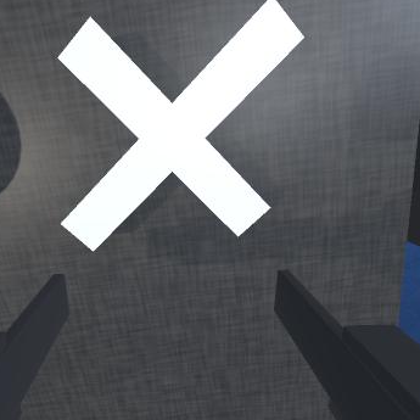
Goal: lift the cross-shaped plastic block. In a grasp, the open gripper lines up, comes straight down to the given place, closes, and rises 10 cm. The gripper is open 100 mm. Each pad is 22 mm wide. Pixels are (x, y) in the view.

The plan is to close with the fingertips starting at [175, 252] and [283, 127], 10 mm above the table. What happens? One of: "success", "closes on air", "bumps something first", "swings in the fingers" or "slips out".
success
